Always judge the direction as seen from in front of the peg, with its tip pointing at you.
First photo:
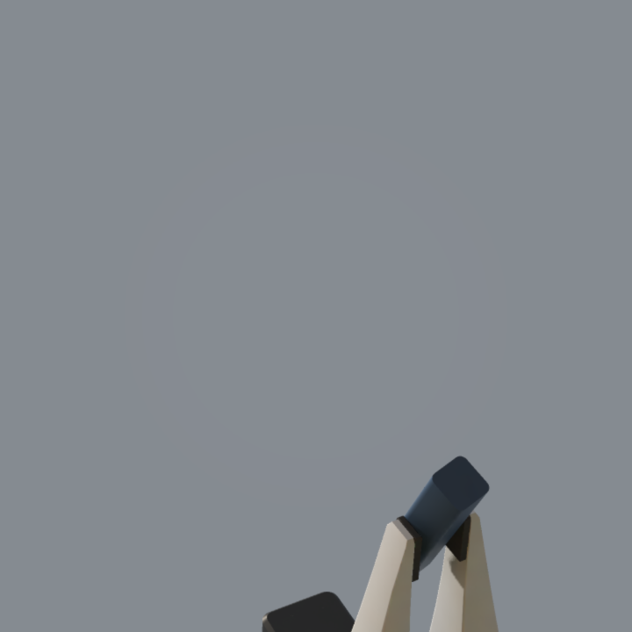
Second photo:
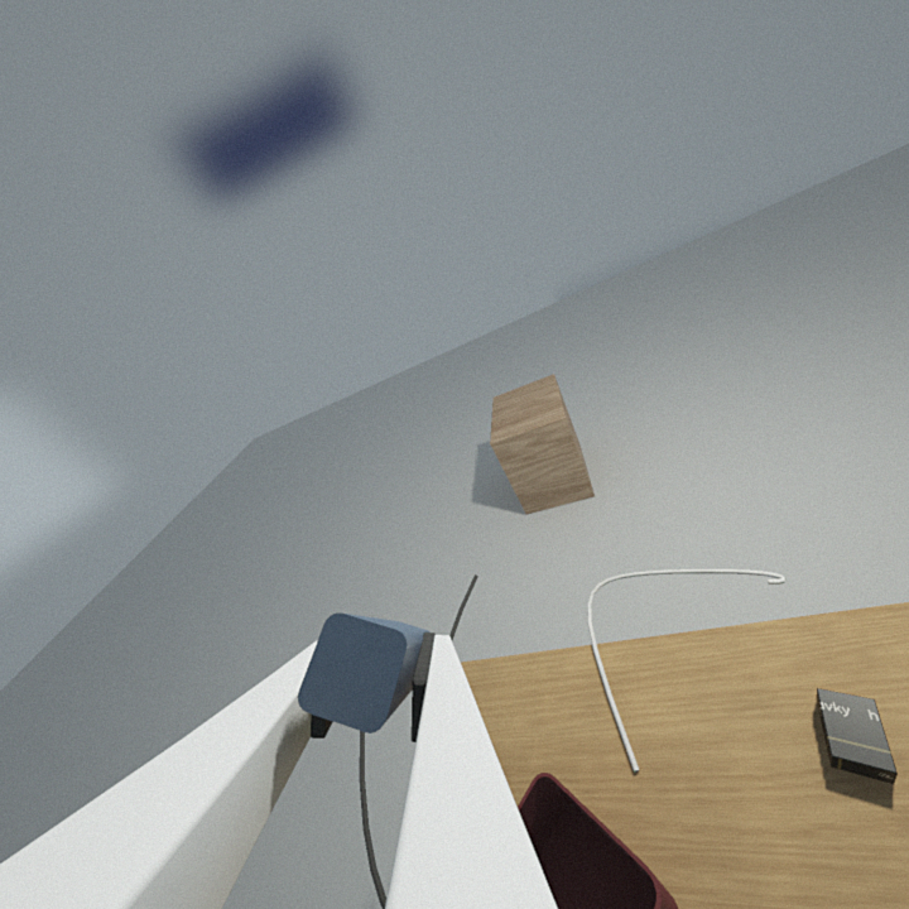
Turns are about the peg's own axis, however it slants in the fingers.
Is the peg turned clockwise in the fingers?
no
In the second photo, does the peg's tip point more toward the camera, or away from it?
away
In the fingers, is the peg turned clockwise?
no
